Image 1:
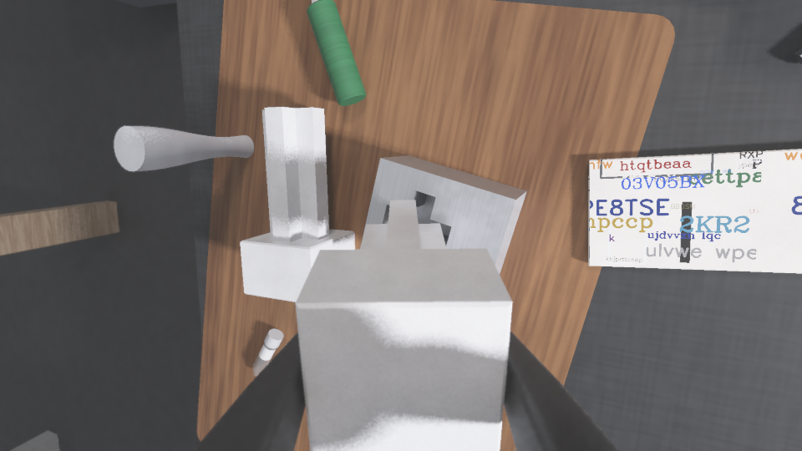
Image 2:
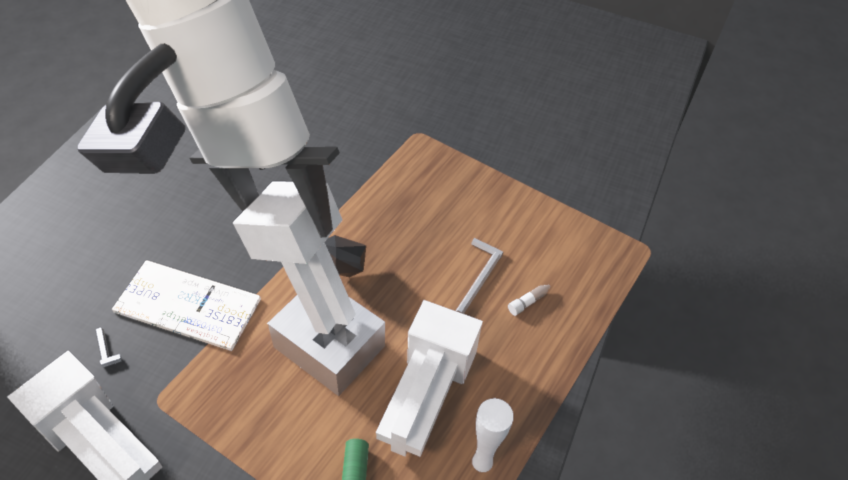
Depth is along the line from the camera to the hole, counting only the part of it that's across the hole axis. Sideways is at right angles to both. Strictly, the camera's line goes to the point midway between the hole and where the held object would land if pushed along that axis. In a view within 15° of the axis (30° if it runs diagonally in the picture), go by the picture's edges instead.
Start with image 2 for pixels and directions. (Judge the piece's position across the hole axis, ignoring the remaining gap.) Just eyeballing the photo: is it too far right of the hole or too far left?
It's too far right.

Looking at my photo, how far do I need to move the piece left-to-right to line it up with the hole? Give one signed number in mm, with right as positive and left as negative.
-1.0 mm

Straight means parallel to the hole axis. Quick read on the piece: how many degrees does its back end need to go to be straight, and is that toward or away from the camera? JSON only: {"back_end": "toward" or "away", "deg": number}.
{"back_end": "toward", "deg": 20}

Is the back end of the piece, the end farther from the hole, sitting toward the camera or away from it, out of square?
Away from it

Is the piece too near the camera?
No

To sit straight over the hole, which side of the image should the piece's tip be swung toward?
Left

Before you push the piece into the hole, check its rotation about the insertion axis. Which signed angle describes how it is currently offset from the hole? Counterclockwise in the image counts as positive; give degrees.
+13°

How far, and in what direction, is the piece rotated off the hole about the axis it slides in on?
13 degrees counterclockwise

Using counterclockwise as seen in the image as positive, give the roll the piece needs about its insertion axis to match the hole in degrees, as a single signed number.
-13
